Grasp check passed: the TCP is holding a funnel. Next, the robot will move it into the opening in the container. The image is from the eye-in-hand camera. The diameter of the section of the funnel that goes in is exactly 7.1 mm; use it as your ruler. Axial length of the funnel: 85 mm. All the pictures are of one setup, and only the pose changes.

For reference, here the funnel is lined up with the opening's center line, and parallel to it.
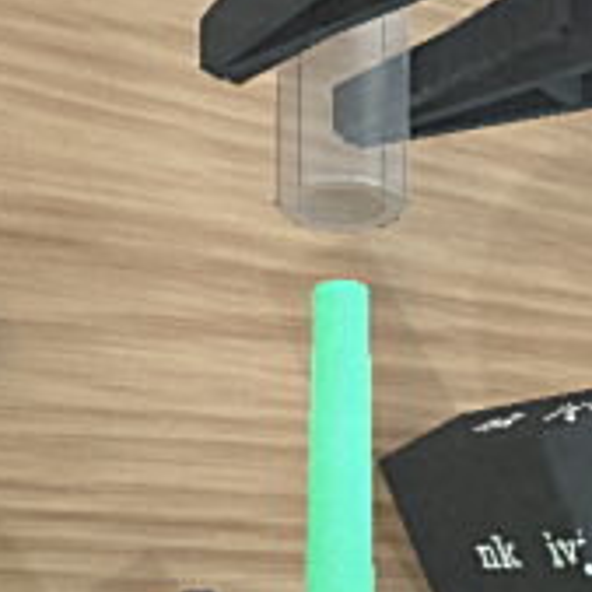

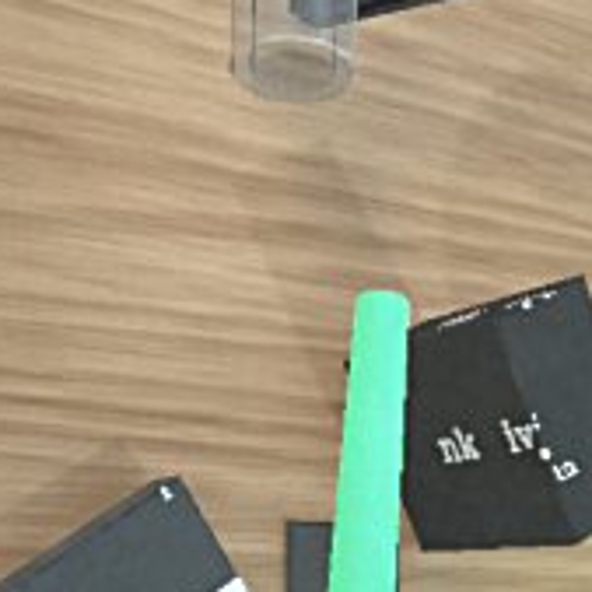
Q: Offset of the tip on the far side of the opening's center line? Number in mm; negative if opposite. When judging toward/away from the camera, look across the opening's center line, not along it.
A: -0.4
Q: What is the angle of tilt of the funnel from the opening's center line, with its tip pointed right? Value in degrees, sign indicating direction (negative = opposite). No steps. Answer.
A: 4
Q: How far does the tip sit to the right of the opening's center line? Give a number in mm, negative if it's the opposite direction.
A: 9.9
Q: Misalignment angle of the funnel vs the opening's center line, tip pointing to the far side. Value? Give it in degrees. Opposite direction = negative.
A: 4
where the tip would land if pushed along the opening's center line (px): (382, 73)
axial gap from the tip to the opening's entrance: 26.3 mm
